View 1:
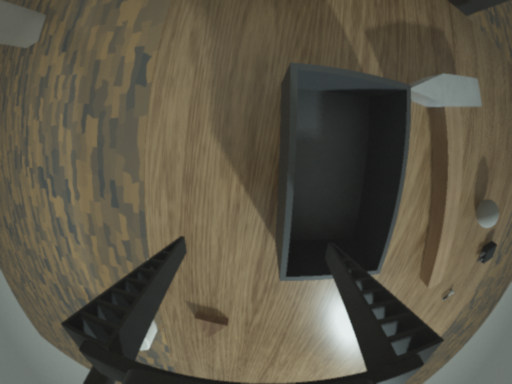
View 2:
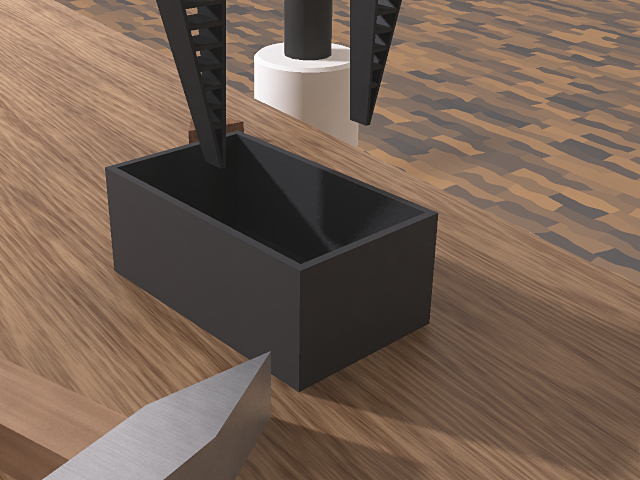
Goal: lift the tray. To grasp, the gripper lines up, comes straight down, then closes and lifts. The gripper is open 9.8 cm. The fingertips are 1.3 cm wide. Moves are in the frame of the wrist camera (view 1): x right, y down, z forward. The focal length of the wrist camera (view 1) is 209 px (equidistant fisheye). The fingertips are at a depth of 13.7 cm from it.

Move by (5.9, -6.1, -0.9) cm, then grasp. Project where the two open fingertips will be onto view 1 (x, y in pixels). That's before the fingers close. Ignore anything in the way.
(271, 152) and (402, 163)

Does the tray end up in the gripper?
Yes.
